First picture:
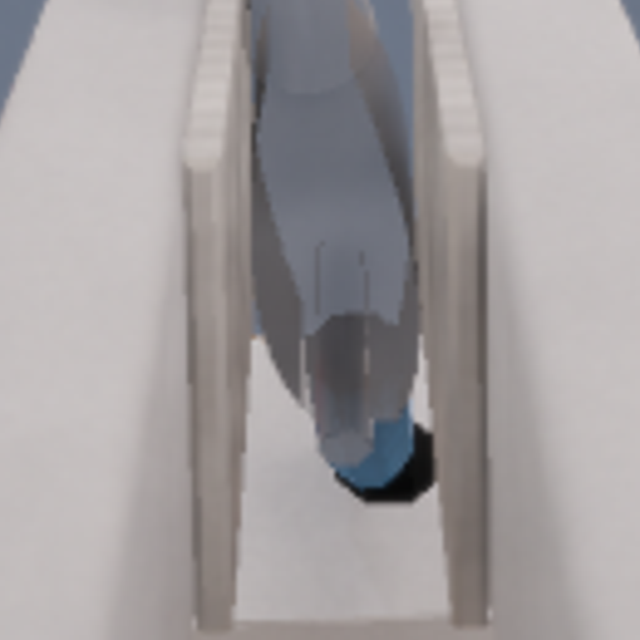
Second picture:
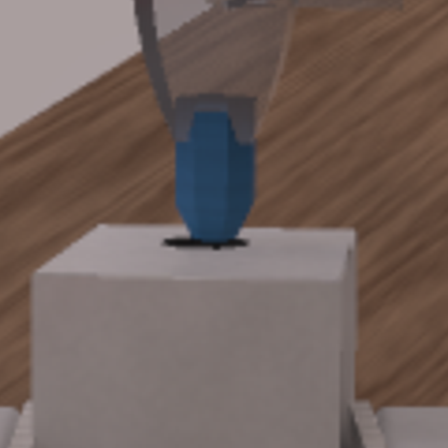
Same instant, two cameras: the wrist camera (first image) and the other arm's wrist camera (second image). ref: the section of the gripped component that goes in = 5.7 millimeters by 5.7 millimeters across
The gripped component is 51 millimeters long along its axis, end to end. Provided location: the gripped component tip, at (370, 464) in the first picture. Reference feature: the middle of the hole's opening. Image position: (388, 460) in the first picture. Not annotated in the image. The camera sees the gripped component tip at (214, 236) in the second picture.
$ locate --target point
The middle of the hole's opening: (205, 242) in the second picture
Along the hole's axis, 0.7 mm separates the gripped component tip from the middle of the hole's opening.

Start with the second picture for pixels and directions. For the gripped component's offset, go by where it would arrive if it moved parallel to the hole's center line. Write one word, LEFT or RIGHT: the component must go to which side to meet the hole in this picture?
LEFT
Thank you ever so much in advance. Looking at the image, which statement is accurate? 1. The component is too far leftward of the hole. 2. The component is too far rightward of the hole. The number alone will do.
2
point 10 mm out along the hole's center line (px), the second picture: (206, 109)
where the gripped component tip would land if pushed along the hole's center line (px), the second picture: (214, 244)
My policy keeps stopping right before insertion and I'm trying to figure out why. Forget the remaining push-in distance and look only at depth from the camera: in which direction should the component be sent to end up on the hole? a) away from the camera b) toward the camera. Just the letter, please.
a
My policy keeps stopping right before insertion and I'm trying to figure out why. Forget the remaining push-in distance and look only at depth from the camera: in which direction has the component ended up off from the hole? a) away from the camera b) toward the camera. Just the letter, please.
b
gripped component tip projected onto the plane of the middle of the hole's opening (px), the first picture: (370, 471)
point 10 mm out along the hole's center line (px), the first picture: (381, 347)
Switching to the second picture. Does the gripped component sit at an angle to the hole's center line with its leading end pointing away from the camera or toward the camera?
away
